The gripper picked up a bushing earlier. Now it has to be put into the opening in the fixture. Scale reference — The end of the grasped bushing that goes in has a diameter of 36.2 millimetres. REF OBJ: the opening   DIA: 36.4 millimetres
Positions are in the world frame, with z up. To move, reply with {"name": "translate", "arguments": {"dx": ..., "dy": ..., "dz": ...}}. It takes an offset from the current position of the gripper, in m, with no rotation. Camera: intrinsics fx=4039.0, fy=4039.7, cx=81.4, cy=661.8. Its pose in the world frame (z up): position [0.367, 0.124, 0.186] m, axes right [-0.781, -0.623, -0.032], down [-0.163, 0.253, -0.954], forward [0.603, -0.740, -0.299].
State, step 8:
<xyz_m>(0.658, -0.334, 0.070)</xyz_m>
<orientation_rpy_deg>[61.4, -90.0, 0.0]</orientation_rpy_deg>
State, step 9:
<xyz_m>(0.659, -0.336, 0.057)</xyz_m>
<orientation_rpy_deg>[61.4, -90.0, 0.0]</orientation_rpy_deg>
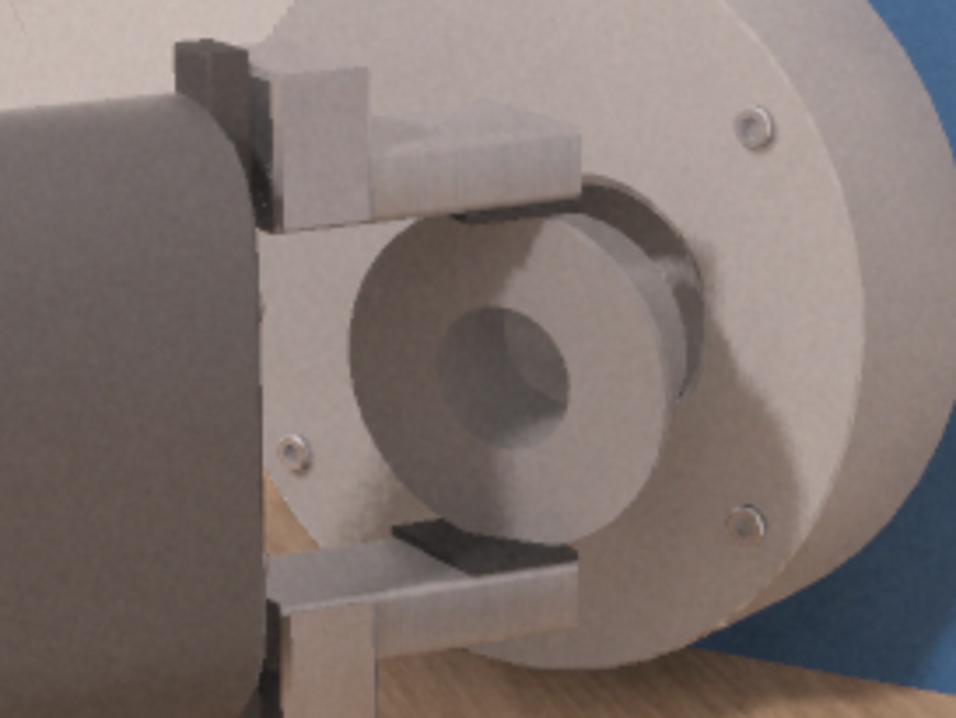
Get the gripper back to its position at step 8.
{"name": "translate", "arguments": {"dx": -0.001, "dy": 0.002, "dz": 0.013}}

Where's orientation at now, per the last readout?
[61.4, -90.0, 0.0]
